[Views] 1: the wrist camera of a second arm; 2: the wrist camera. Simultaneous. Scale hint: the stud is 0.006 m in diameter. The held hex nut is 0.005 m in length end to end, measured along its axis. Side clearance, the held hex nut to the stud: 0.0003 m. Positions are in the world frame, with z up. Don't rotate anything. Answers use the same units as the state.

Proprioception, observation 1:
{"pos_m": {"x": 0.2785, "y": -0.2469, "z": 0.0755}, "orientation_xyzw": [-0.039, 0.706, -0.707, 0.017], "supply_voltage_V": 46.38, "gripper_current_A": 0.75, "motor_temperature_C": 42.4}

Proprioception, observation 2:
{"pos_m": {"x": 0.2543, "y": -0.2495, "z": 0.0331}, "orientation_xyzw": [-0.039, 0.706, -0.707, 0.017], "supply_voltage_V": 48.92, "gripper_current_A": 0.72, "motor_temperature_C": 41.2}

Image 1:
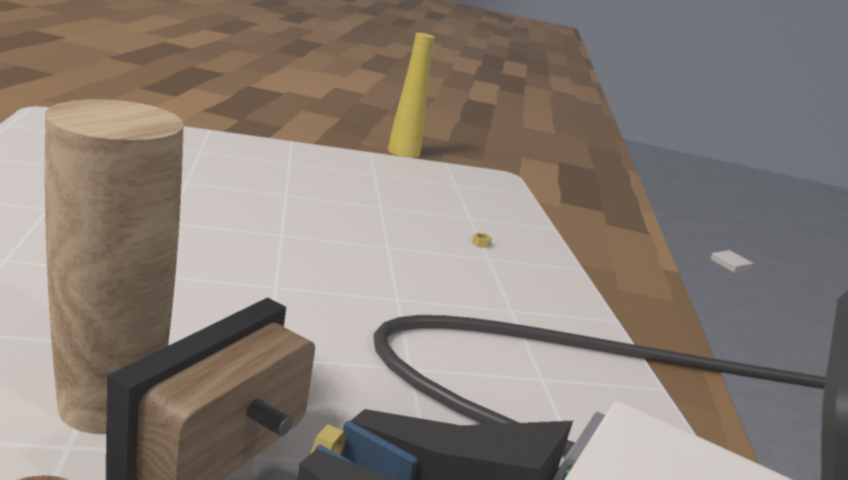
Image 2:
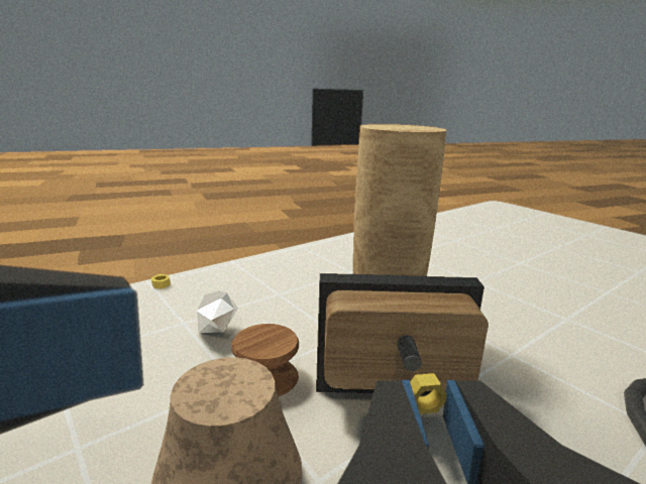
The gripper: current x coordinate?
0.2543 m
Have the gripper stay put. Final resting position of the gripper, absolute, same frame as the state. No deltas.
{"x": 0.2543, "y": -0.2495, "z": 0.0331}
